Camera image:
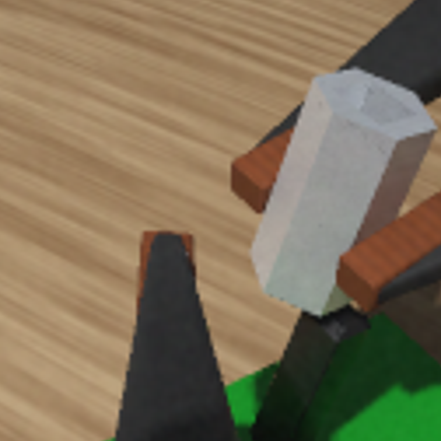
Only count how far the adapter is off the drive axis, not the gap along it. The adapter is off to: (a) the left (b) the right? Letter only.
a
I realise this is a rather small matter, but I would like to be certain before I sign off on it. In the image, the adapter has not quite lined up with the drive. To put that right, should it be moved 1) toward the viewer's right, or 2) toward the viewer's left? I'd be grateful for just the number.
1
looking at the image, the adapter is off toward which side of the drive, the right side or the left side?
the left side
